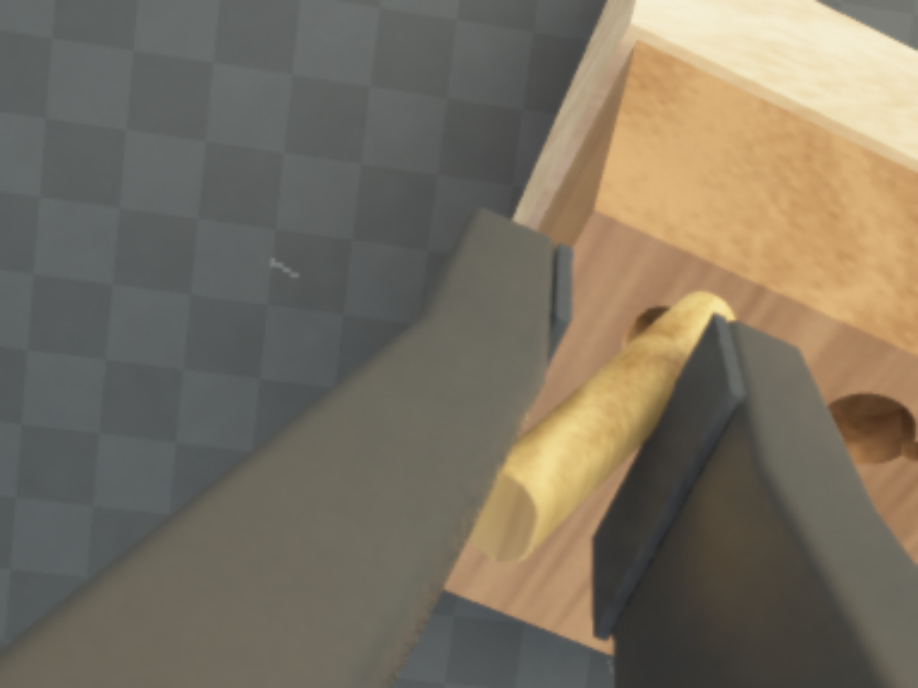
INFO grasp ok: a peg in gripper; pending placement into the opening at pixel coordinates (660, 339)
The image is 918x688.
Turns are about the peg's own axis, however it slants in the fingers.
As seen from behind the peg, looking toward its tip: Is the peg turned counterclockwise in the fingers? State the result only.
yes

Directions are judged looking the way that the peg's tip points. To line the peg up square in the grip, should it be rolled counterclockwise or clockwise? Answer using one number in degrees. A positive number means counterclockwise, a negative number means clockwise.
-10.1
